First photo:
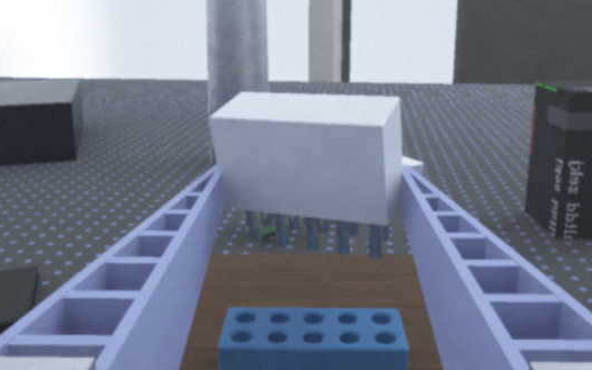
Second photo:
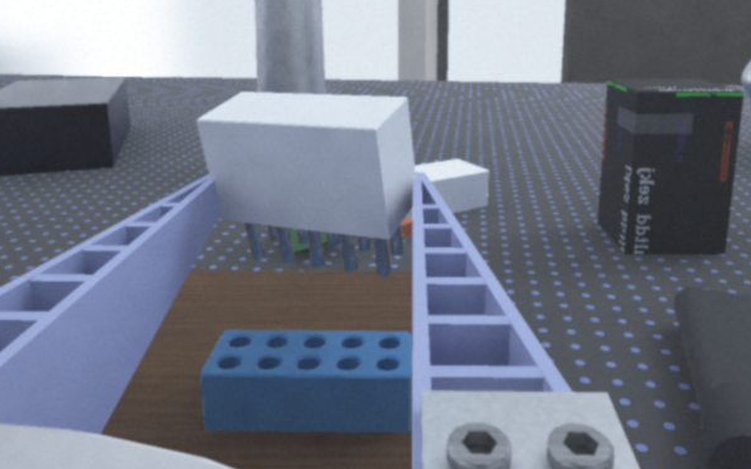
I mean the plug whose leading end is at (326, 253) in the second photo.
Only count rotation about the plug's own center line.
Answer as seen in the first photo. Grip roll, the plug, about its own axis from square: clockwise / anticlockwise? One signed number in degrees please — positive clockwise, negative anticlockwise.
20

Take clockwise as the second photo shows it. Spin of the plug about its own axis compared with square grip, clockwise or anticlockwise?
clockwise

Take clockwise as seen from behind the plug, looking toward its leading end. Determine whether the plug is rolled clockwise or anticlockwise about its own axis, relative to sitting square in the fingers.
clockwise

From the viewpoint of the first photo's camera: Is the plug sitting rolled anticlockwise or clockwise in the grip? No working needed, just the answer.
clockwise
